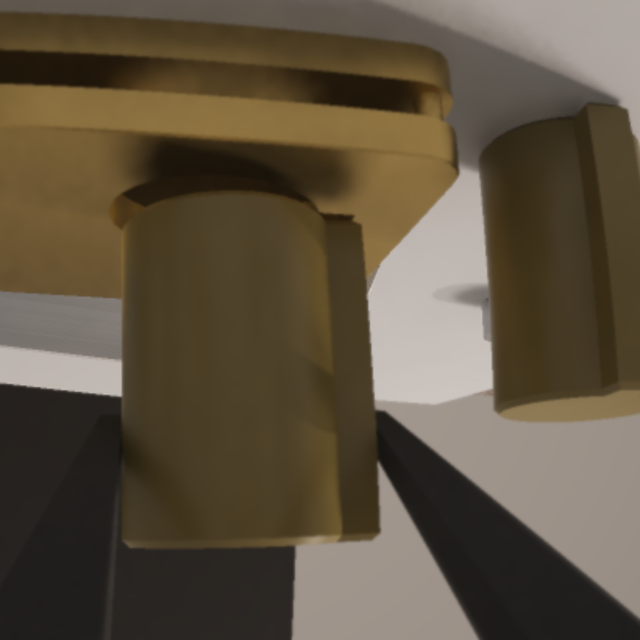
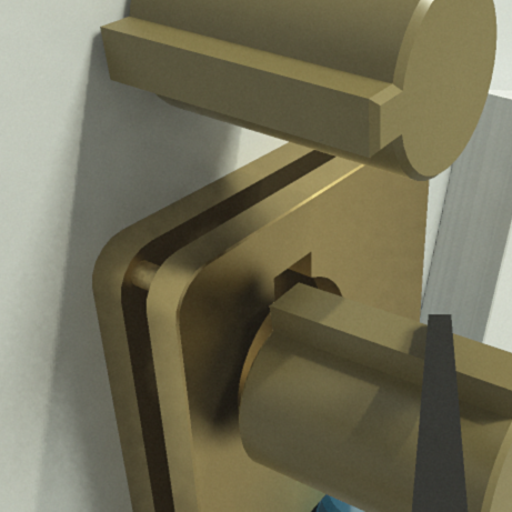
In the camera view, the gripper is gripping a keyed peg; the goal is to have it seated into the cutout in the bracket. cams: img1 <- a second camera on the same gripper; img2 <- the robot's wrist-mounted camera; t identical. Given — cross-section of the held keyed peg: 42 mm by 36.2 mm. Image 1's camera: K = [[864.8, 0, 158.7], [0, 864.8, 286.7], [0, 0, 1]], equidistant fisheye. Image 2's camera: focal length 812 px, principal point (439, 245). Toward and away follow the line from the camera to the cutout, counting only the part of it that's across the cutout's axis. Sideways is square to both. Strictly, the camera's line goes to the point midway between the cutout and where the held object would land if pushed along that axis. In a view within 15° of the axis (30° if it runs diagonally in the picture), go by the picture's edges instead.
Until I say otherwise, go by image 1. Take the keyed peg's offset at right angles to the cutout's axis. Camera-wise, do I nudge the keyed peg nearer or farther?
farther
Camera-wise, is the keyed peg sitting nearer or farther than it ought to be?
nearer
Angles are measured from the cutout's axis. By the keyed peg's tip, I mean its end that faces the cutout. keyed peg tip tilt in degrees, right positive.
-3
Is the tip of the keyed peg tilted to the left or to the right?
The tip is tilted to the left.
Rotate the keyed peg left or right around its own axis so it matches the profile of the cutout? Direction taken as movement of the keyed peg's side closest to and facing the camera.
Right
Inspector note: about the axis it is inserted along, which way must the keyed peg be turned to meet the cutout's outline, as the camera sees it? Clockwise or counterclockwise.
clockwise
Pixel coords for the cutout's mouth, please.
(214, 218)
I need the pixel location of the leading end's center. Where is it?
(224, 227)
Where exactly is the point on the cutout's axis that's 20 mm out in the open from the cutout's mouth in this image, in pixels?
(211, 321)
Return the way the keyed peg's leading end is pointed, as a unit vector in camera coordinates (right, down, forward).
[-0.01, -0.96, 0.28]
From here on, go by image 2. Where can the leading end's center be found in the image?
(290, 382)
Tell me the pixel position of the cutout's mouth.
(295, 359)
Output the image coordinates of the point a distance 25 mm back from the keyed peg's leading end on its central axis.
(388, 421)
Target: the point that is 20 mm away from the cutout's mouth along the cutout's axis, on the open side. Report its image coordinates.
(369, 390)
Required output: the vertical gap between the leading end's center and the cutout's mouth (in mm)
5
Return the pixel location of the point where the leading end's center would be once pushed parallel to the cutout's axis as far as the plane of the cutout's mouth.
(273, 374)
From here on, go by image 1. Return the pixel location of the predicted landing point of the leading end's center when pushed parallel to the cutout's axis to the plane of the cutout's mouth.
(224, 202)
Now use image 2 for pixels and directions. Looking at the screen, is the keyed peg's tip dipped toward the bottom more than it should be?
Yes
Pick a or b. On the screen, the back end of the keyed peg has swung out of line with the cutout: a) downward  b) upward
b
